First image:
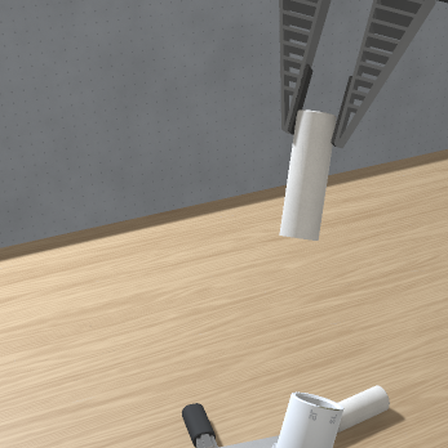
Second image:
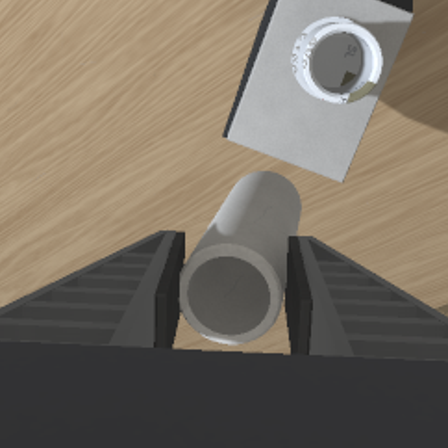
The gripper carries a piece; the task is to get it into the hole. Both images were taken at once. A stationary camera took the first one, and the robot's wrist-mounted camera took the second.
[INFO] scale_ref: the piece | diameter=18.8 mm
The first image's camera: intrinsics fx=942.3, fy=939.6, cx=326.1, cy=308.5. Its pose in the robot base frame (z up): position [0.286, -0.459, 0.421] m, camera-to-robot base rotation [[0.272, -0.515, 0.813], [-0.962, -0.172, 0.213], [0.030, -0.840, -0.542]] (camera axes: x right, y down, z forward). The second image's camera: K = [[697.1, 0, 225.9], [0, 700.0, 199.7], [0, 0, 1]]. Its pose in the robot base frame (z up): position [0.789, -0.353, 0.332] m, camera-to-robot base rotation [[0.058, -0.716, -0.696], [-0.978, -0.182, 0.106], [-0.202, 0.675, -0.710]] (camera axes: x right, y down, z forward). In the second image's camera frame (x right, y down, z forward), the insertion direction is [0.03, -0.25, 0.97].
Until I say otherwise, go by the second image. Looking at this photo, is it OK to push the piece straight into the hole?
Not yet. Swing the piece's rear end 7° to the right, pivoting on its tip. Move the piece 29.1 mm to the right and 31.3 mm toward the top of the picture. Then guide it straight in.
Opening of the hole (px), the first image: (317, 400)
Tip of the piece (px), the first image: (298, 238)
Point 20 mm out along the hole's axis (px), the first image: (328, 363)
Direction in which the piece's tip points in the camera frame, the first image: [-0.15, 0.99, 0.09]
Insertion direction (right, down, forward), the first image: [-0.28, 0.96, 0.09]
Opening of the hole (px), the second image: (343, 63)
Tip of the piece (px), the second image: (264, 206)
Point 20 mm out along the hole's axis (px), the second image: (351, 67)
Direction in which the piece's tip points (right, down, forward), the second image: [0.16, -0.25, 0.95]
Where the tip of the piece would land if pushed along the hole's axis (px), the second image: (259, 151)
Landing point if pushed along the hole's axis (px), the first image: (254, 394)
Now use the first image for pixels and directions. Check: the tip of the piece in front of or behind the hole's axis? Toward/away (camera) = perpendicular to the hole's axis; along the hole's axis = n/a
In front
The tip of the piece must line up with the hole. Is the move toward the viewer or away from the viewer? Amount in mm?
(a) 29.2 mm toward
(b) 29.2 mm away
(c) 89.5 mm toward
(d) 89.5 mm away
b
